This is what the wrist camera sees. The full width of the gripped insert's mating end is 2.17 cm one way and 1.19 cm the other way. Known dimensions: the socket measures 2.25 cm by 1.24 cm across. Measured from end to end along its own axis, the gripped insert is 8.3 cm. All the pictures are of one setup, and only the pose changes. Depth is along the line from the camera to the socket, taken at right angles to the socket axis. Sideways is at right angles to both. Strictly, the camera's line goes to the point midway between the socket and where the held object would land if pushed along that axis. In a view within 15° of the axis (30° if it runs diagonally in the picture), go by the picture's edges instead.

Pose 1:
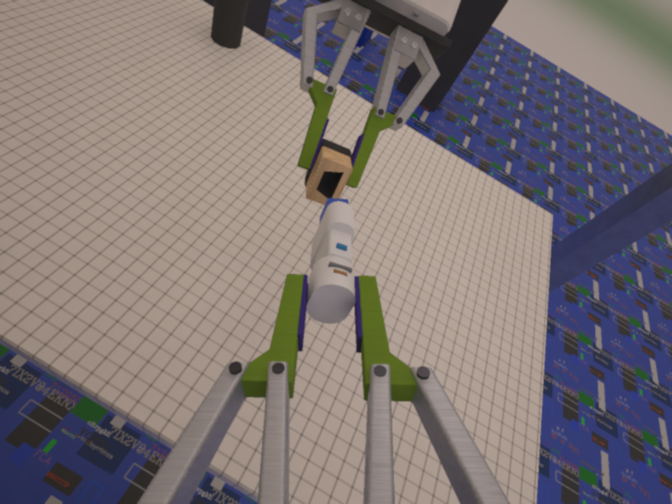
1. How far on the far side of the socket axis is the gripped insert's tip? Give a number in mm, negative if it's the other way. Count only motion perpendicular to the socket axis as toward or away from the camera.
5.9

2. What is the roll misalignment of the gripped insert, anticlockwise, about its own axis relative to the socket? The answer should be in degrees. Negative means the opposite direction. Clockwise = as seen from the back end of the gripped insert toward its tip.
2

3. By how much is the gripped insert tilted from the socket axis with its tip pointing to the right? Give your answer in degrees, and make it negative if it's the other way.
3

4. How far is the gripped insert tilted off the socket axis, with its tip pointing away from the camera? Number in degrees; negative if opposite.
-4

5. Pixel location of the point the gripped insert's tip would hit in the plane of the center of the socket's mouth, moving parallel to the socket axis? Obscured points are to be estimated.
(331, 191)

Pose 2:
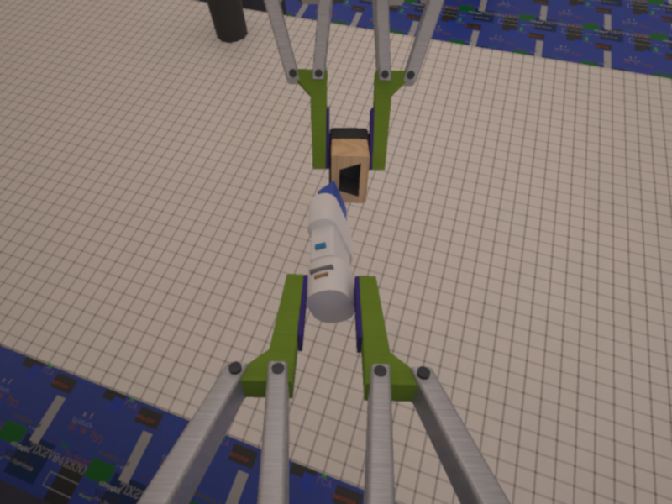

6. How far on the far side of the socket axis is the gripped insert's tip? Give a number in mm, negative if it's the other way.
9.0

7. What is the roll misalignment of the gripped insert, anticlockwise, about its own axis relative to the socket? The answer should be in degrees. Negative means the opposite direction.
22

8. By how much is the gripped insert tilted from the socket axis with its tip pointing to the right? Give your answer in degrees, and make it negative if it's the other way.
0

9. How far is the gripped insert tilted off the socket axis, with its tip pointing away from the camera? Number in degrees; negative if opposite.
-5

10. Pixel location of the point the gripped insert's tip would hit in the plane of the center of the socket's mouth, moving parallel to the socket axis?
(331, 194)

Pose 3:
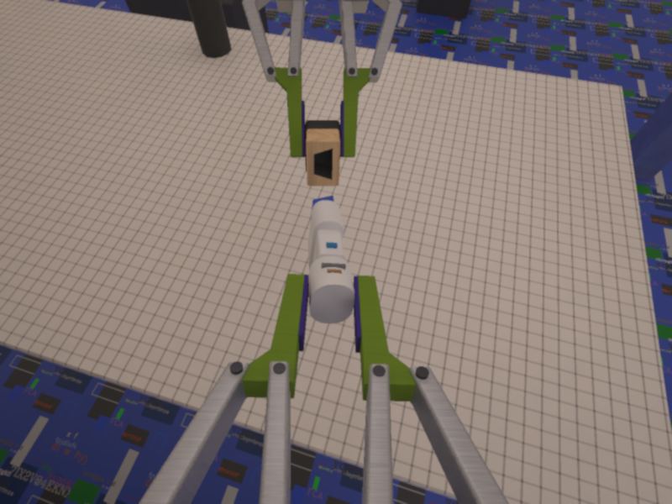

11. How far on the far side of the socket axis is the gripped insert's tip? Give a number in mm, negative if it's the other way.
15.0

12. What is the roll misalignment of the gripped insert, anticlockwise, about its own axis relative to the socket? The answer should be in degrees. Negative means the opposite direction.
-7

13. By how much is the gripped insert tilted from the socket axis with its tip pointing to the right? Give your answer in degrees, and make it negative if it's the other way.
-3

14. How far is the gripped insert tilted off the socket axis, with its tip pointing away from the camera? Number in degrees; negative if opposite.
0

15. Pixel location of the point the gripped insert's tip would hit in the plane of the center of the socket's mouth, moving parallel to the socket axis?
(320, 185)

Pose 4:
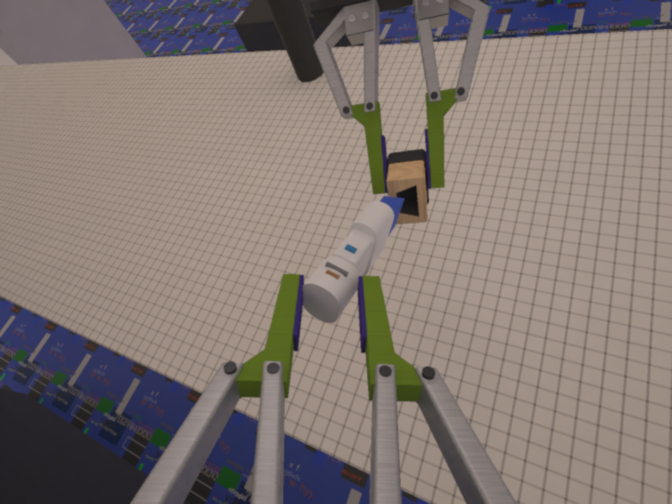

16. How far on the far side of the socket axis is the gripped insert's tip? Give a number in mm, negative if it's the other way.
-1.8

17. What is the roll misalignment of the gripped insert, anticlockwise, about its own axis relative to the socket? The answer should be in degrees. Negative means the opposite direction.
-22

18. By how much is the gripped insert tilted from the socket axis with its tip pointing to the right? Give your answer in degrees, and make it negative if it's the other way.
20

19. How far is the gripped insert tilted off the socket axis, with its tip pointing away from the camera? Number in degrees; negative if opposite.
-3

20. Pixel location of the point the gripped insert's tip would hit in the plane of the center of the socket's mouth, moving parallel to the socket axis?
(391, 198)

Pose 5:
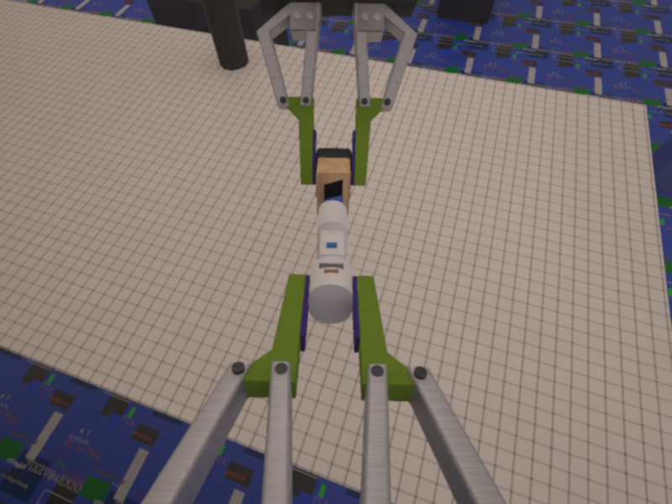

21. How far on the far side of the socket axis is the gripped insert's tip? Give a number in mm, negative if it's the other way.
0.0

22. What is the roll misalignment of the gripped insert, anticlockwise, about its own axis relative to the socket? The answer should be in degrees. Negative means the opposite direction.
0

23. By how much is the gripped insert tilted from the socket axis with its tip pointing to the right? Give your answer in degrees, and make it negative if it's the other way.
0

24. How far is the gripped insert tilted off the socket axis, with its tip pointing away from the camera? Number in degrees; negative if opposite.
0

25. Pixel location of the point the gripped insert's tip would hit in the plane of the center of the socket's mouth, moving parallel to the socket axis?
(333, 194)

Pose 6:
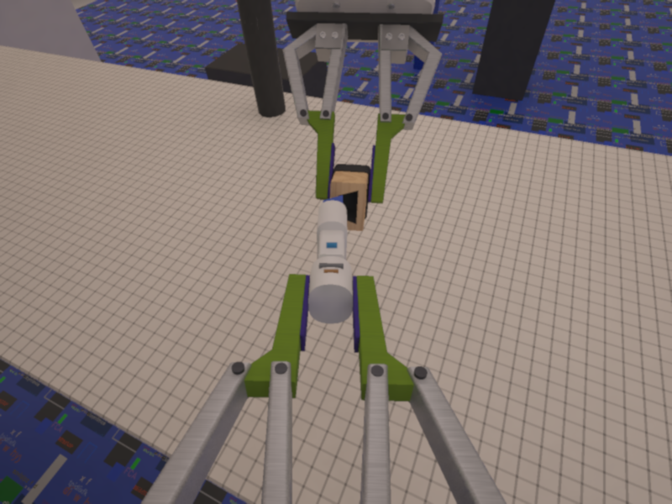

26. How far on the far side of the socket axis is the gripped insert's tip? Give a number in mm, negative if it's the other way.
2.9

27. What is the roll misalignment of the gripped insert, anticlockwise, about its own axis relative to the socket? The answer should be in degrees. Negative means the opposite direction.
0

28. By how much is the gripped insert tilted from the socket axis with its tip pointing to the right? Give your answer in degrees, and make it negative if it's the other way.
-8

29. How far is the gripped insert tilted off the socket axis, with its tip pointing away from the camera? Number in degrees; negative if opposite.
-8

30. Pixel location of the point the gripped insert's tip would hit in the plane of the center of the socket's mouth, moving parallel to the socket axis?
(333, 207)

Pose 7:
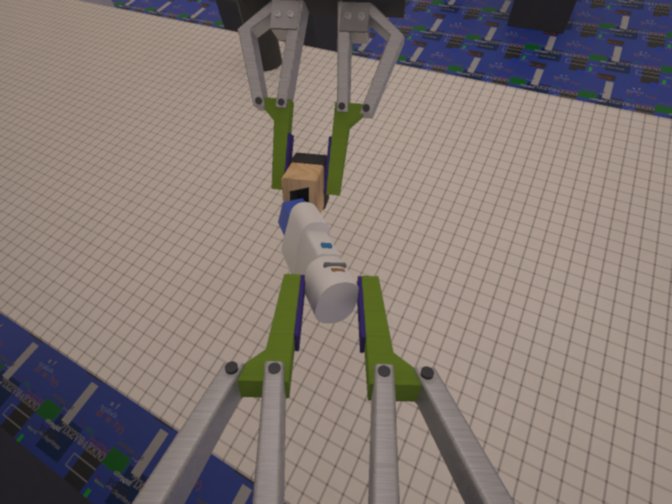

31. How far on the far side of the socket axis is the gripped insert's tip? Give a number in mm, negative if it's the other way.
4.2

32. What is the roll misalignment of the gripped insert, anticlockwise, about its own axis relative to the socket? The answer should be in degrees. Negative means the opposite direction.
-16

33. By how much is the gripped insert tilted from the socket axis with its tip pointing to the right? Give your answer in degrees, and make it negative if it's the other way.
-28

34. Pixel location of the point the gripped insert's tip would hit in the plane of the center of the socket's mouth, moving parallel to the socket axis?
(292, 205)

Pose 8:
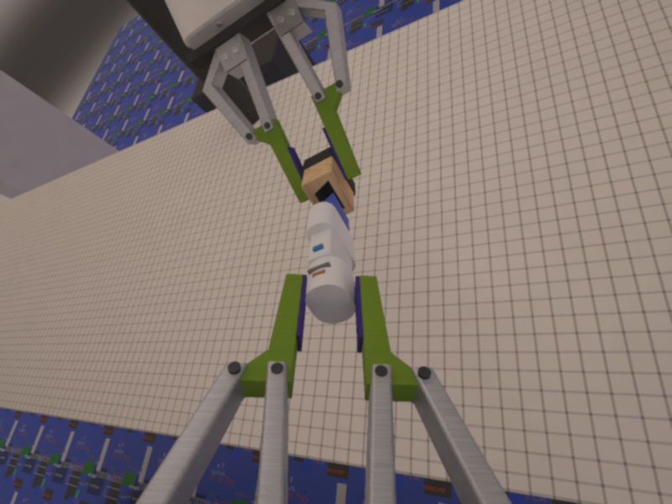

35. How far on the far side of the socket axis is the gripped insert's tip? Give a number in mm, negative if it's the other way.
3.2

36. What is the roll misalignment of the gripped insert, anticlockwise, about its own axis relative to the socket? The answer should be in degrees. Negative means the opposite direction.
-2

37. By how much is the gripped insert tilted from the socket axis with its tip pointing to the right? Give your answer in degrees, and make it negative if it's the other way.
0

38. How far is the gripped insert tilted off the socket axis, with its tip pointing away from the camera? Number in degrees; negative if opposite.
-1

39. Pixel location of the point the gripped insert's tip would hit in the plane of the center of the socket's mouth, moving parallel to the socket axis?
(332, 203)
